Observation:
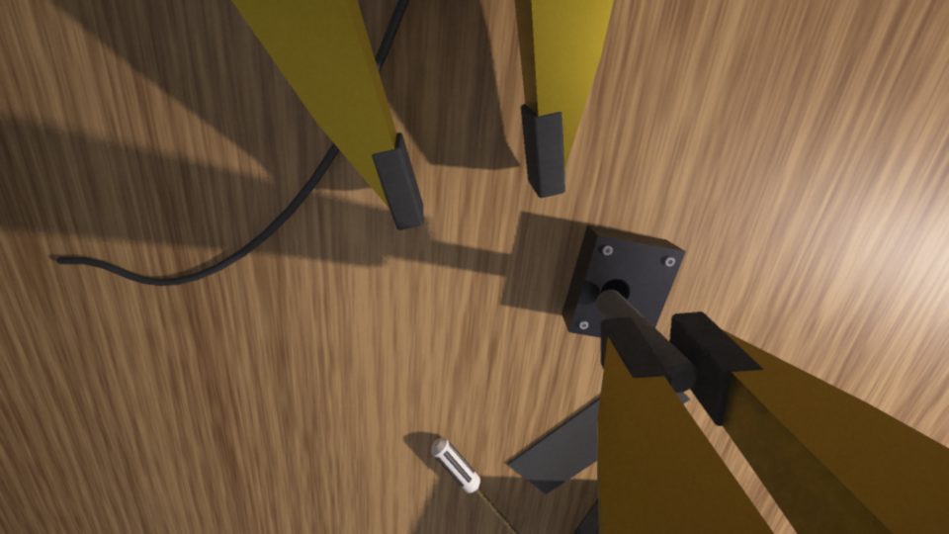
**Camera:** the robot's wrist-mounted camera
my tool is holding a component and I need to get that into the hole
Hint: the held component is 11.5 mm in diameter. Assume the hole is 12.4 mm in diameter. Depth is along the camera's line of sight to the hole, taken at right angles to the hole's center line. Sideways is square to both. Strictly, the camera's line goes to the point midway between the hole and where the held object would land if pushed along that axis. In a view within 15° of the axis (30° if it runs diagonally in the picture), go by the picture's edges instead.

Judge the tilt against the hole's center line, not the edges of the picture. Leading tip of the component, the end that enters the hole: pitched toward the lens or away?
Toward the lens
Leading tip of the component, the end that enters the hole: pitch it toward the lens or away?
Away
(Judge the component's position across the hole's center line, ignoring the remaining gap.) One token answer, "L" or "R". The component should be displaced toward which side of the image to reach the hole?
R
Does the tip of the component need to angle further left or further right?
Further right
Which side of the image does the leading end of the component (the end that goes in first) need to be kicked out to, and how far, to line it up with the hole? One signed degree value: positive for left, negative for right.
-4.5°
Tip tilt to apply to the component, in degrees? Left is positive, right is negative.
-4.5°
